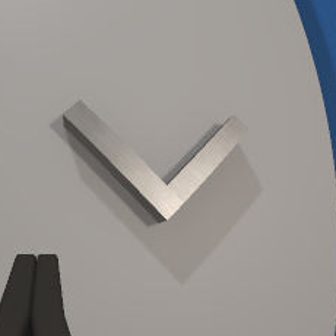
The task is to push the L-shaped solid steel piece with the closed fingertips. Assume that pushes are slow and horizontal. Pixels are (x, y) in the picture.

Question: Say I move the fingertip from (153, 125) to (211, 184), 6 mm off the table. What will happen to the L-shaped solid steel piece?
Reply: It slides, and turns clockwise by about 15° (seen from above).
